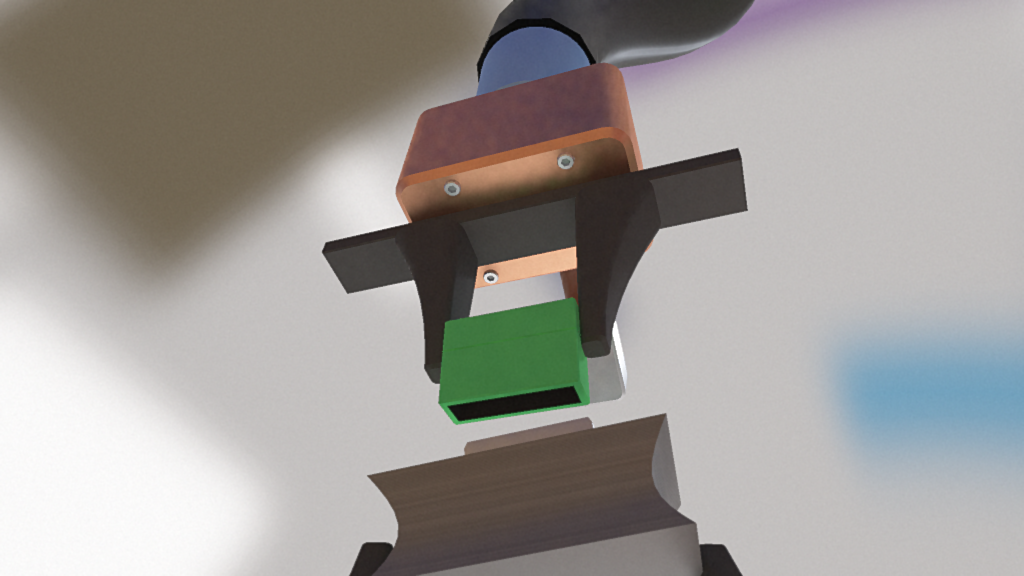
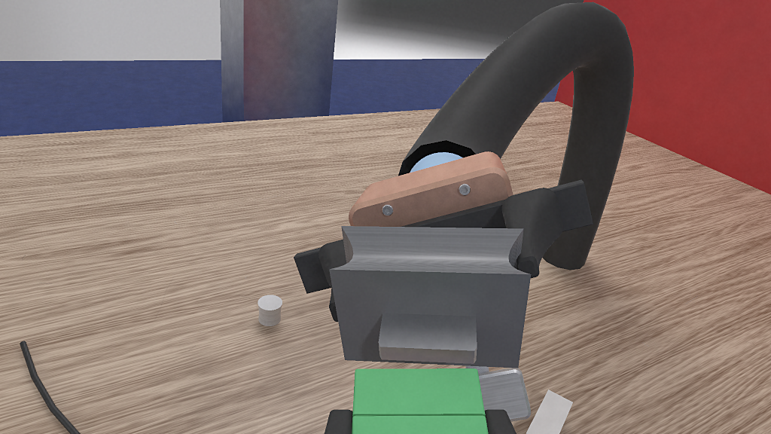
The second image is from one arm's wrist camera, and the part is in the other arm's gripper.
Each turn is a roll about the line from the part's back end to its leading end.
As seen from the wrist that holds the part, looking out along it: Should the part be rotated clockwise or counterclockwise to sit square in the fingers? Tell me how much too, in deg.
15° clockwise
